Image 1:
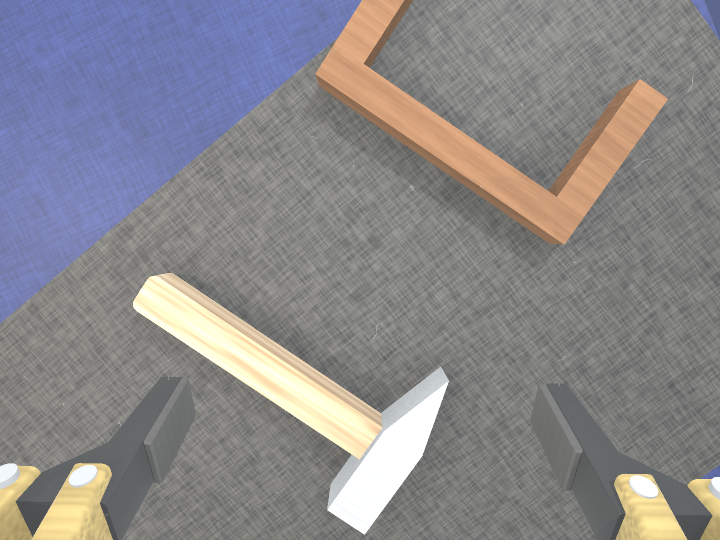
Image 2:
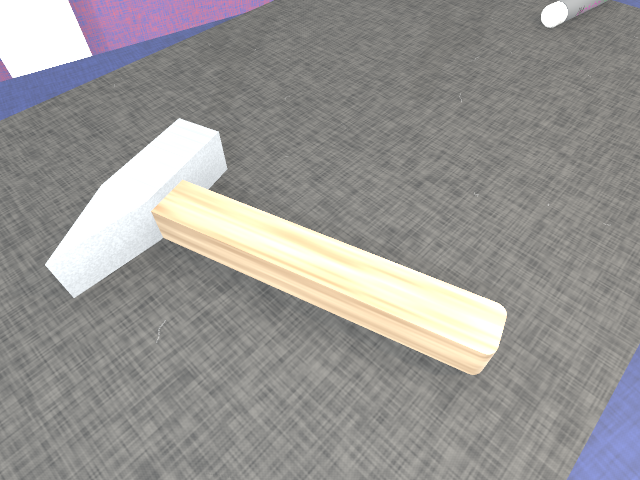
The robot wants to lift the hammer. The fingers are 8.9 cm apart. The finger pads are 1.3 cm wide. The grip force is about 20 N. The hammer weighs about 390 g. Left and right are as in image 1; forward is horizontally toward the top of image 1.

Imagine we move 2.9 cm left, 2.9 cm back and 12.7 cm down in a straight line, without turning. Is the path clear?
No.
